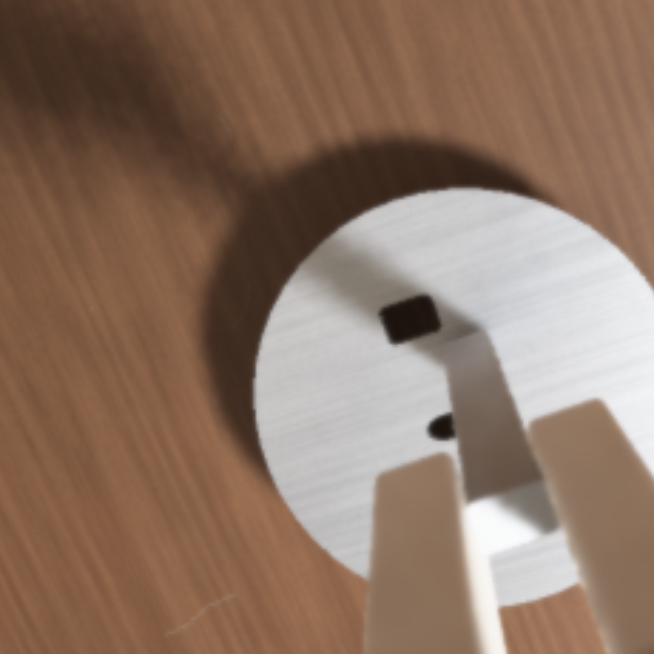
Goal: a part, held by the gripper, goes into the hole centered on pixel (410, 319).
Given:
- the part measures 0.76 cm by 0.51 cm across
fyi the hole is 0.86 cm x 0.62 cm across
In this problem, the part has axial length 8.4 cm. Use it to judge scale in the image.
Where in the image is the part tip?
[469, 352]
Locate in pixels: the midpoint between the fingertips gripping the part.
[505, 485]
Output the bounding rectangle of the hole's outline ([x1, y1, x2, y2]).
[376, 291, 443, 347]
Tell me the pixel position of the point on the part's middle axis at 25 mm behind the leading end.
[478, 386]
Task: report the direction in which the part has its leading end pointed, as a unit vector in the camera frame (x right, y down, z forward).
[-0.02, -0.22, 0.98]
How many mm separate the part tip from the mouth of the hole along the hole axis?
Can't tell exactly when looking along the axis: about 0 to 17 mm. A look from the side would settle it.
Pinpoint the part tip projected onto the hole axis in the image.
[409, 320]
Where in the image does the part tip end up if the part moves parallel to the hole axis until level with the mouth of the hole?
[470, 351]
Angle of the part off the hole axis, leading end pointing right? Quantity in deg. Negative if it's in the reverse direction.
-8
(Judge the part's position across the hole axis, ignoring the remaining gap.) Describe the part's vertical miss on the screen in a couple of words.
Too far down
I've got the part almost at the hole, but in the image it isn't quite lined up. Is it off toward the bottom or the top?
bottom
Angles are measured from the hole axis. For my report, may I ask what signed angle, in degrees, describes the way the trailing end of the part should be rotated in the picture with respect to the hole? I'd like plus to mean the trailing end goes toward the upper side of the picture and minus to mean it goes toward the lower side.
-3°
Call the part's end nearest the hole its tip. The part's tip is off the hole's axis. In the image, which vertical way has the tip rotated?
Down
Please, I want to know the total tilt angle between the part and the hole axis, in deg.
9
